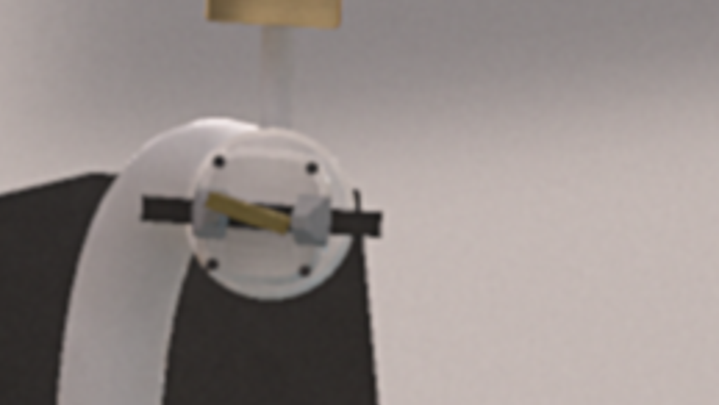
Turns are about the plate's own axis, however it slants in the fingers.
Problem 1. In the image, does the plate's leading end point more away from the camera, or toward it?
toward
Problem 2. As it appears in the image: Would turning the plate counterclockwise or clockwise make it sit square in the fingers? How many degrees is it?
counterclockwise, 15.5°
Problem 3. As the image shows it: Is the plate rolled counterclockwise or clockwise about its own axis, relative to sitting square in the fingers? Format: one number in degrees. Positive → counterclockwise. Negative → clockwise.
-15.5
